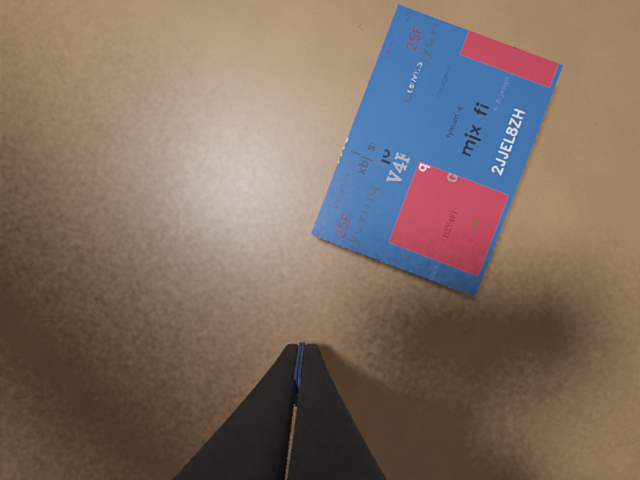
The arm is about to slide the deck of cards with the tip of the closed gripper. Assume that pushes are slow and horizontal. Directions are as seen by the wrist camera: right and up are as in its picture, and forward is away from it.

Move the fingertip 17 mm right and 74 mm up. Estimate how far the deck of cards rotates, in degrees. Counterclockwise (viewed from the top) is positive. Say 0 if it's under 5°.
-22

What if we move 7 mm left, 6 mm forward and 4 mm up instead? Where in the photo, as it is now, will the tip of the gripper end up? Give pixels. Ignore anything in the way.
[284, 339]

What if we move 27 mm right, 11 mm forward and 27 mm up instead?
[367, 281]

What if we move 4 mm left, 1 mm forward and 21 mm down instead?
[292, 406]

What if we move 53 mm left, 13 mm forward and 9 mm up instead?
[178, 324]

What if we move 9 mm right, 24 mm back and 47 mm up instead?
[327, 232]

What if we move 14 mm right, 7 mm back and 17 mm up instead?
[337, 315]

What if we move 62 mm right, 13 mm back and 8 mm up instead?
[470, 342]
